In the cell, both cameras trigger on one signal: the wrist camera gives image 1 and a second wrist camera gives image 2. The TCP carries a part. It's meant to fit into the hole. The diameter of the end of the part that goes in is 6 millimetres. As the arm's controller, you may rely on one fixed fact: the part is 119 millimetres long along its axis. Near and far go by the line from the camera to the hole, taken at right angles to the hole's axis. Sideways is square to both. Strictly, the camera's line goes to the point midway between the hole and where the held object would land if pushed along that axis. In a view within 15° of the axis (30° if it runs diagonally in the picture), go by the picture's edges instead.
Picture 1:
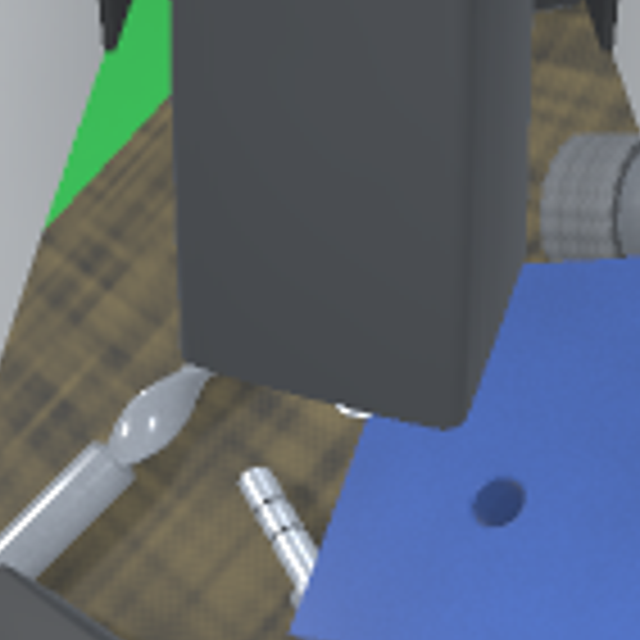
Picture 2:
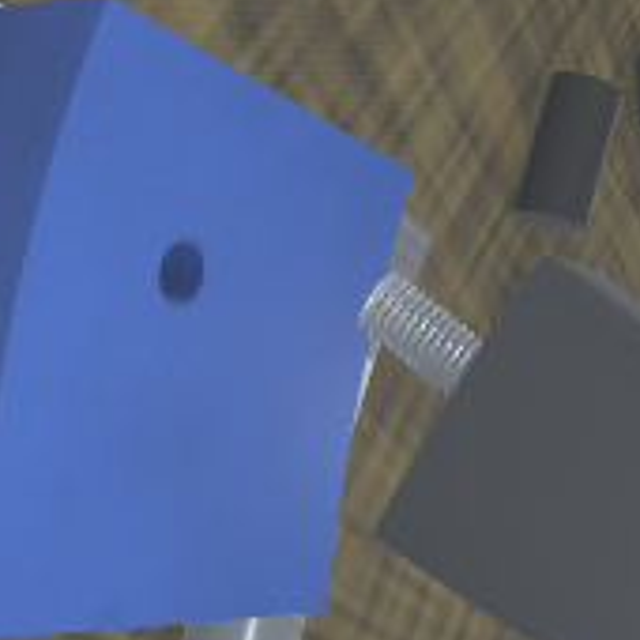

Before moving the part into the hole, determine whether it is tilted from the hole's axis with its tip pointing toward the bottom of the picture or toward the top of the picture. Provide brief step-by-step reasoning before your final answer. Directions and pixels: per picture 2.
Tip at (379, 299)
20 mm back along its center line: (554, 433)
If it were straight, that would be at (565, 336)
The difference has a component of 101.4 px toward the bottom of the picture
At about 12.33 px/mm, that's 101.4 / 12.33 = 8.2 mm
Its tail end leans asin(8.2 / 20) = 24° that way, so its tip points toward the top of the picture
So: up
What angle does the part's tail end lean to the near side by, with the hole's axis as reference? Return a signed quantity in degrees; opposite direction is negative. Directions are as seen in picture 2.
-19
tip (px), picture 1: (361, 397)
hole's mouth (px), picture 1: (496, 501)
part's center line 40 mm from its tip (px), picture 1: (361, 71)
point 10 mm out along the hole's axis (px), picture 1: (459, 469)
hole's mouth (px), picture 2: (184, 273)
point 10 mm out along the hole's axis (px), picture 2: (241, 285)
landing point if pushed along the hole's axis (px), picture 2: (184, 260)
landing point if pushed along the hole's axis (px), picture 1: (486, 504)
